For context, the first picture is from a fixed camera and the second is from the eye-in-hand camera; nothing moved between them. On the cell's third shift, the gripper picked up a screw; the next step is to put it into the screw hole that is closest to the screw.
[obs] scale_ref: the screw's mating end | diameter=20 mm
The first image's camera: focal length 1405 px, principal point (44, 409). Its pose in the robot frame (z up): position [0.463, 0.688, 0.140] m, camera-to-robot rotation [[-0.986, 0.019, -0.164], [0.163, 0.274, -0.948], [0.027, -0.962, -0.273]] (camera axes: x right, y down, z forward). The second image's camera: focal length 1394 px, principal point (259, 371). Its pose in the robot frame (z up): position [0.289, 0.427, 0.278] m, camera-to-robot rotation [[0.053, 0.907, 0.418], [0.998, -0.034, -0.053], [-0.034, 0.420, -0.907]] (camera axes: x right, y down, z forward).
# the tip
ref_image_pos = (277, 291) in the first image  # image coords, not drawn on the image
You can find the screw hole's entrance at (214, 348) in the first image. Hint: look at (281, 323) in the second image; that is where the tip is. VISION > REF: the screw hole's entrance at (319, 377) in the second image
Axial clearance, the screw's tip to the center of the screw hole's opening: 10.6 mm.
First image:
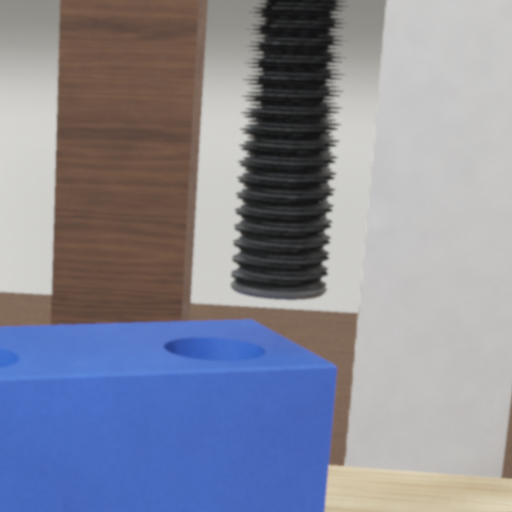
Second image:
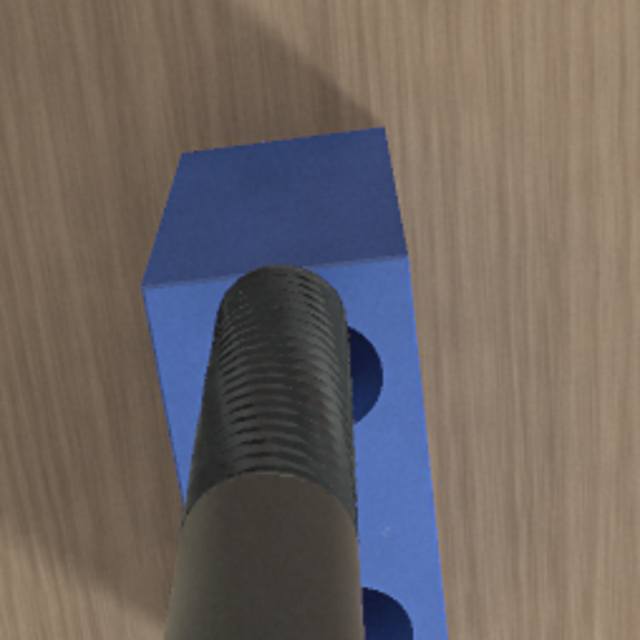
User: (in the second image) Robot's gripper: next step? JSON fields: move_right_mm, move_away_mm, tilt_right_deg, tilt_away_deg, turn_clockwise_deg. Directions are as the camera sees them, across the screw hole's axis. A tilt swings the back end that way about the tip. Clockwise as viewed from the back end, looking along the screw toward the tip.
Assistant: {"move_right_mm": 6.1, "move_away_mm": 13.8, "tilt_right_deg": 0, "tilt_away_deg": 0, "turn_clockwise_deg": 0}
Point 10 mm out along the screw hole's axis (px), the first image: (217, 299)
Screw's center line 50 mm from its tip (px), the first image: (296, 35)
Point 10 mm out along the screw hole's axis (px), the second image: (320, 405)
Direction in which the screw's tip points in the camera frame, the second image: [0.03, -0.42, 0.91]
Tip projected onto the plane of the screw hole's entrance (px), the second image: (282, 297)
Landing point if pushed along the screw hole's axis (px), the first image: (274, 341)
